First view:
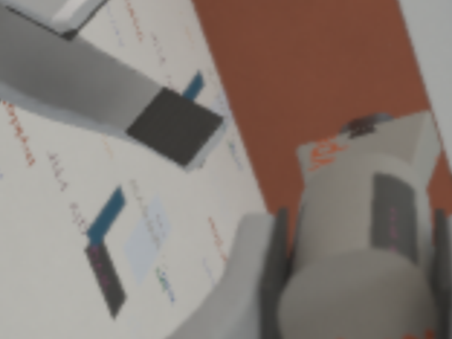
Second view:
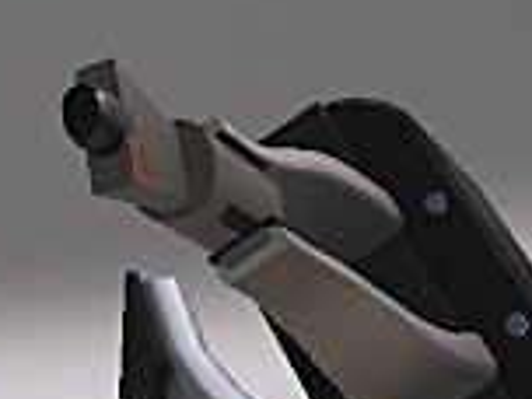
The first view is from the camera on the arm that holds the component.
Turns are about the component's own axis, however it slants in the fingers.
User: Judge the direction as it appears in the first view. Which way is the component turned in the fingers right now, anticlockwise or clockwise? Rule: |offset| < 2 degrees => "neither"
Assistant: Anticlockwise
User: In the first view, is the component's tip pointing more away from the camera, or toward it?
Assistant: Away
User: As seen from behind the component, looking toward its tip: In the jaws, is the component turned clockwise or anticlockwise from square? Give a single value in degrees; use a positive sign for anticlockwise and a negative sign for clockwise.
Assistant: 17
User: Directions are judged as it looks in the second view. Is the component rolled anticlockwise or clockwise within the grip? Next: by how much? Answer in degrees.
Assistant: Clockwise, 17 degrees
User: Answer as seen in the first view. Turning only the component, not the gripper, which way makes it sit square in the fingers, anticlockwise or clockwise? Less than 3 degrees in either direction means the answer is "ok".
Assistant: Clockwise
